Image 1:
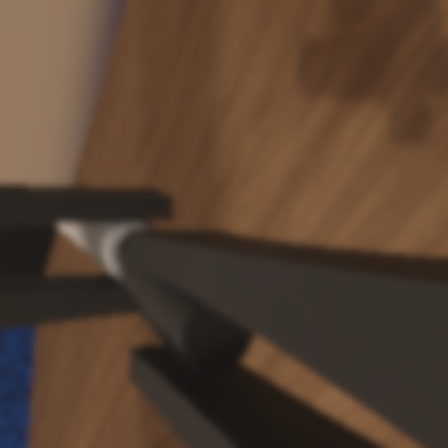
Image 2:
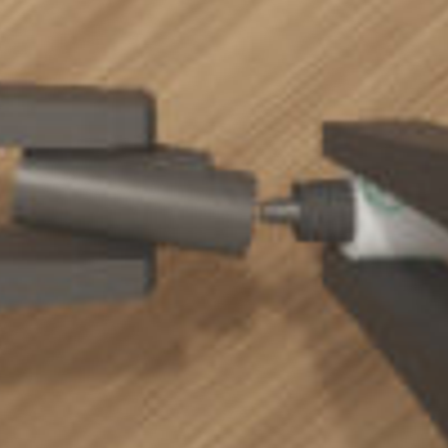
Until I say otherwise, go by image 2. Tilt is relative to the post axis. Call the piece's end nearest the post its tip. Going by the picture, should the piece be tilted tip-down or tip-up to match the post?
tip-up

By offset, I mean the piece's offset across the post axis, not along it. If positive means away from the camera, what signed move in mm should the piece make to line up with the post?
+1 mm

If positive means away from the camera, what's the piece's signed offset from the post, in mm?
-1 mm
